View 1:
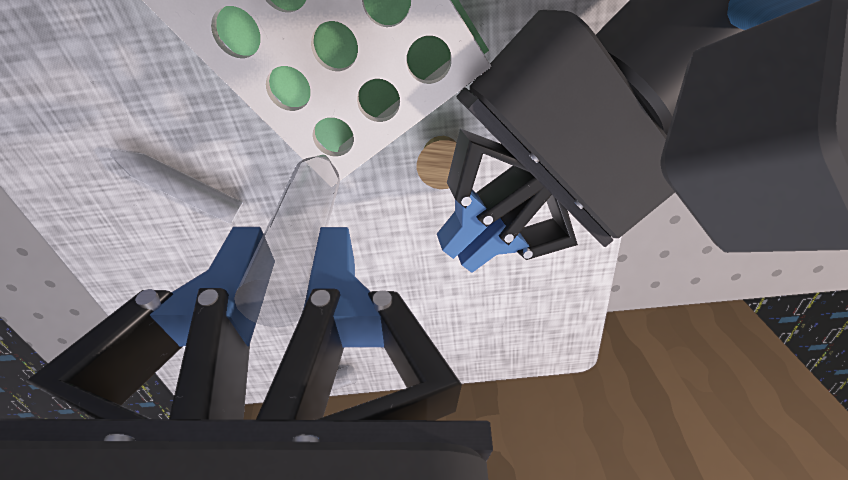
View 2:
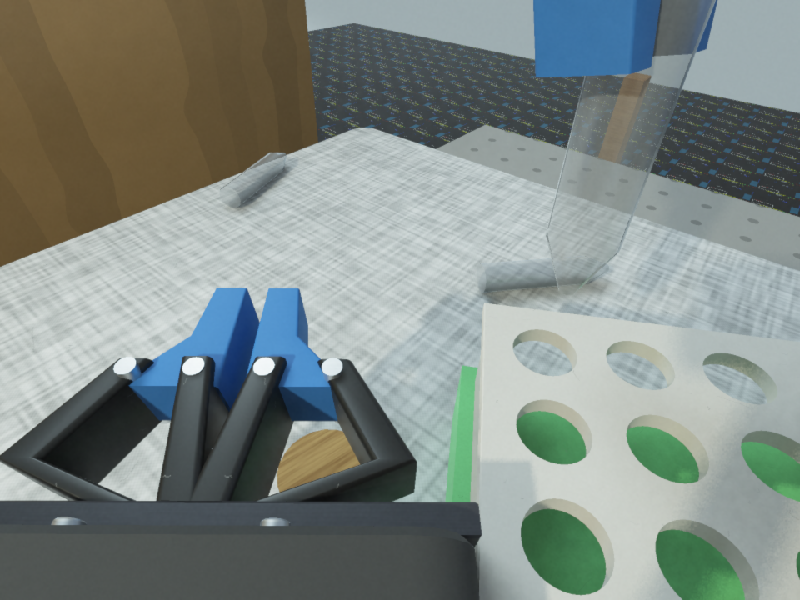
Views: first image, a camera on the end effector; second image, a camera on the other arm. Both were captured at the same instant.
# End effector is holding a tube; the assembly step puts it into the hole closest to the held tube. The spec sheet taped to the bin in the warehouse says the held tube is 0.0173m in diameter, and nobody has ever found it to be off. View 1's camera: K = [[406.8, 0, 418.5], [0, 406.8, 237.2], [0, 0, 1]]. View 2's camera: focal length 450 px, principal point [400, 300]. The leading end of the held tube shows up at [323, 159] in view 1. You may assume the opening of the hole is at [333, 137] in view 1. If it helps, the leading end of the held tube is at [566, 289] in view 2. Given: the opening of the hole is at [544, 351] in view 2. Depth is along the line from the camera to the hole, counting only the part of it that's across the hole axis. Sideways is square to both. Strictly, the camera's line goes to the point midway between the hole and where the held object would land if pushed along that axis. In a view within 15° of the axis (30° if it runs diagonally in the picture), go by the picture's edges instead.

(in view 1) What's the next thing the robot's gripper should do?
It's lined up and straight, so guide it straight in.
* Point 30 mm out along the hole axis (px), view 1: [321, 166]
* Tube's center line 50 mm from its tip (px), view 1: [297, 232]
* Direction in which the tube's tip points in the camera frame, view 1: [-0.02, -0.61, 0.80]
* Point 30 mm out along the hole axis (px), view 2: [572, 270]
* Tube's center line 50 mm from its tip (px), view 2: [630, 85]
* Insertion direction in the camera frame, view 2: [-0.03, 0.76, 0.65]
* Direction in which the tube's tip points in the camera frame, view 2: [-0.01, 0.77, 0.64]
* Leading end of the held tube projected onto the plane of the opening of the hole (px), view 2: [545, 350]
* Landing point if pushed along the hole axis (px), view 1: [332, 137]
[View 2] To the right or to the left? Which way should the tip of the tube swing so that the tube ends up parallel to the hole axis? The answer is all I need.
Left
